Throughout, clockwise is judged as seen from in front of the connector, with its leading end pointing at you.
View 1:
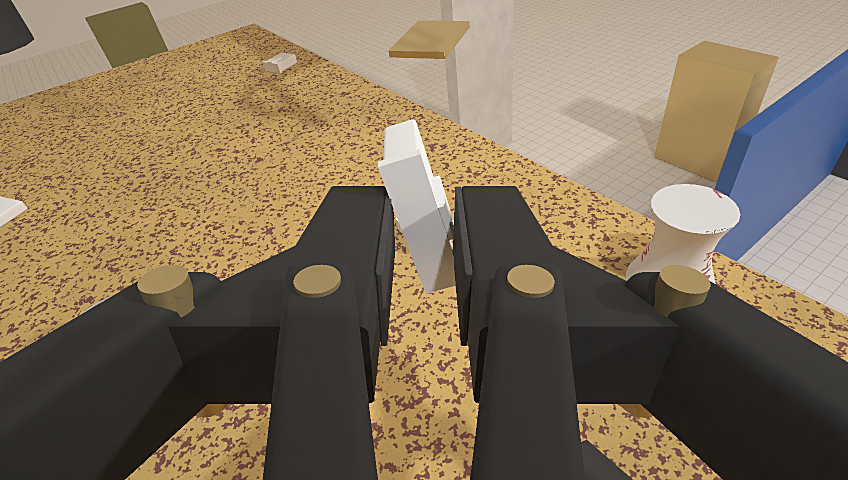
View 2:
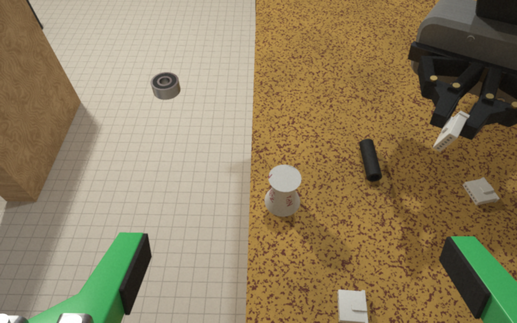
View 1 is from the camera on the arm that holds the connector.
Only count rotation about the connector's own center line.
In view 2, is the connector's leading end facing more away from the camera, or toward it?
Toward
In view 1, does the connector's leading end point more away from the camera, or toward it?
Away
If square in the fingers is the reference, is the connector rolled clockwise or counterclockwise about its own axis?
Clockwise
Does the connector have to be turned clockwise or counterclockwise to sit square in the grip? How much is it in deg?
17 degrees counterclockwise
